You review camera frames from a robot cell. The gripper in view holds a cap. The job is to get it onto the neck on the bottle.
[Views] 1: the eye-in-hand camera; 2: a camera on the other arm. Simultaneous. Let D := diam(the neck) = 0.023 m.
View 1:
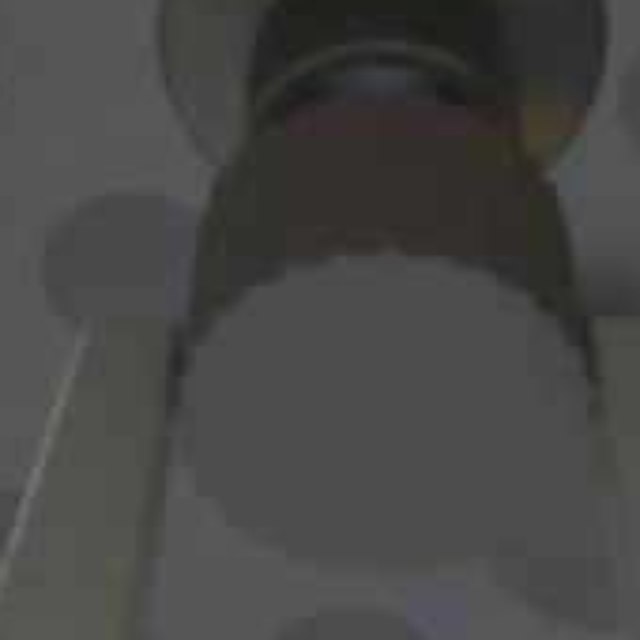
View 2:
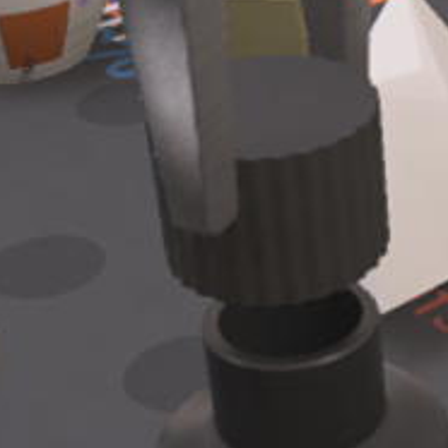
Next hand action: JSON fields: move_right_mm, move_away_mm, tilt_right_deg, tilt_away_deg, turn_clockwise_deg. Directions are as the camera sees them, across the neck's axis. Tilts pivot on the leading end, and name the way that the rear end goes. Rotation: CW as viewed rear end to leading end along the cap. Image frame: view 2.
{"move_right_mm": 0.5, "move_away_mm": -0.1, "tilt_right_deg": 0, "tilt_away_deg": 0, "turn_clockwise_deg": 0}
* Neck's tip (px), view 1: (381, 170)
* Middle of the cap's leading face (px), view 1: (383, 252)
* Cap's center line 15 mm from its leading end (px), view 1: (384, 377)
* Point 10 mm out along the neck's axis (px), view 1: (381, 241)
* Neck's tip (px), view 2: (290, 315)
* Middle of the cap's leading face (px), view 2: (278, 244)
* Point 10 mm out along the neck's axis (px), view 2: (283, 250)
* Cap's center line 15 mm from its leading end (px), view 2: (267, 140)
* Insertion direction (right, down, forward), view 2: [0.01, 0.85, 0.52]
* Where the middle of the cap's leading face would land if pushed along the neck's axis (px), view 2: (286, 315)
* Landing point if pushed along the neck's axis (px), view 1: (383, 175)
